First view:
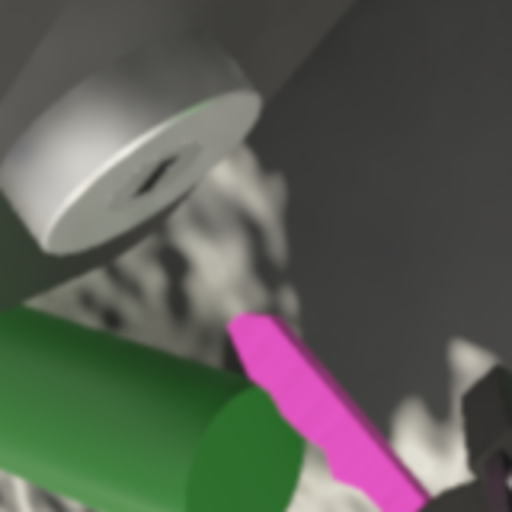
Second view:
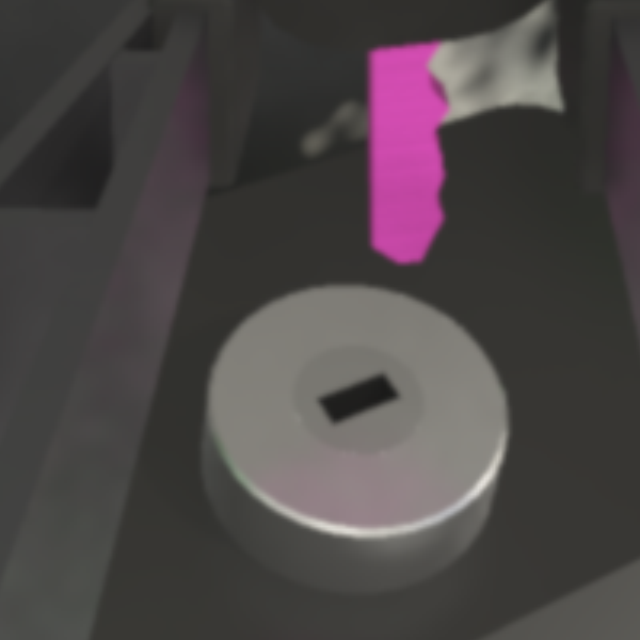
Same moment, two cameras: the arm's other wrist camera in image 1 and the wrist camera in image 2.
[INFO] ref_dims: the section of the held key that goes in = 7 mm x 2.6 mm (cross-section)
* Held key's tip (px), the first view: (239, 319)
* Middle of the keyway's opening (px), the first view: (155, 176)
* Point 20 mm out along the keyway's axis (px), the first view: (258, 318)
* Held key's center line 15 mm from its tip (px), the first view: (322, 418)
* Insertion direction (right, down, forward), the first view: [-0.59, -0.79, 0.15]
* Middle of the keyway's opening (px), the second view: (358, 398)
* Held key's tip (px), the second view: (408, 249)
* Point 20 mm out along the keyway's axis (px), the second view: (383, 252)
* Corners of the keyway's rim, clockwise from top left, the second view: (316, 399), (383, 372), (401, 397), (332, 425)
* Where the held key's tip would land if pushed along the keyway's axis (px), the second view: (384, 381)
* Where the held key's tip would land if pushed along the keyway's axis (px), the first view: (146, 190)
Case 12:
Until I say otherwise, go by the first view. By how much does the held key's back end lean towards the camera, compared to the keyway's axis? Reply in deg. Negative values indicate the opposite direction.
10
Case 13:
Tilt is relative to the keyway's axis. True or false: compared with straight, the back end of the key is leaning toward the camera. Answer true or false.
true
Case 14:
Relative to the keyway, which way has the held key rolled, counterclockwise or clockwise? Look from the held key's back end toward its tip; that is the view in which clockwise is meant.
Clockwise
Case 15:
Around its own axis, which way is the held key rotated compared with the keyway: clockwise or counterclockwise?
Clockwise
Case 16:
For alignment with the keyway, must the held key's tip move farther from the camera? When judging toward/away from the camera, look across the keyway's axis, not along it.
No
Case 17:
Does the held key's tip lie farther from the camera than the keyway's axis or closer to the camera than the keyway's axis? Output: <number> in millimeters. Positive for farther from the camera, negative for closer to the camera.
3.0
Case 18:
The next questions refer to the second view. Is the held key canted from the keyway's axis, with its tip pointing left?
No
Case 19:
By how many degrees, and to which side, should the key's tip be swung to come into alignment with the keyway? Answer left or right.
6 degrees, left
